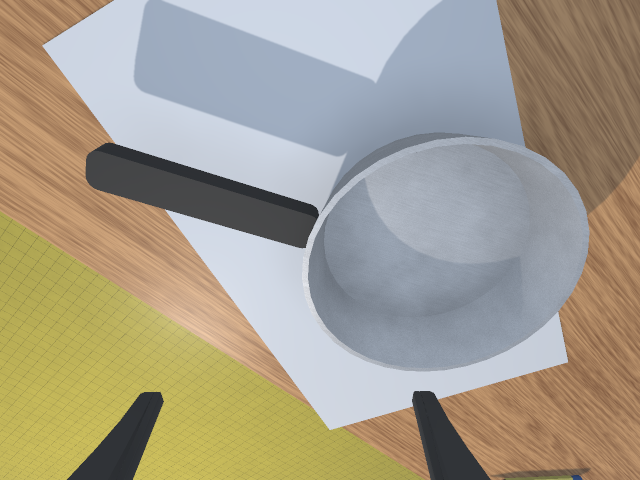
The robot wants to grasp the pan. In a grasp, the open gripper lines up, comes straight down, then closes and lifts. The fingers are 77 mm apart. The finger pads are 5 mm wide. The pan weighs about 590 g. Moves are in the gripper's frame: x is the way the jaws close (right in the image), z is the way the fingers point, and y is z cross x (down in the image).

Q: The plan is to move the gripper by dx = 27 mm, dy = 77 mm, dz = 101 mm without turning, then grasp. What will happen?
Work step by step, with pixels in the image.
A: Open fingertips: [286, 337] and [407, 337]
Their height above the table: 49 mm
Way in: clear.
Between the pads: nothing. They close 4 mm short of it.
Answer: The fingers miss it, and close on air.

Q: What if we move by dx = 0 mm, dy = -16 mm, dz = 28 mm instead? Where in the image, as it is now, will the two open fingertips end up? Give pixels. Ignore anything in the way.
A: [181, 295] and [401, 295]

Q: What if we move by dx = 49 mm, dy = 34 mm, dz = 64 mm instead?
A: [320, 329] and [474, 328]
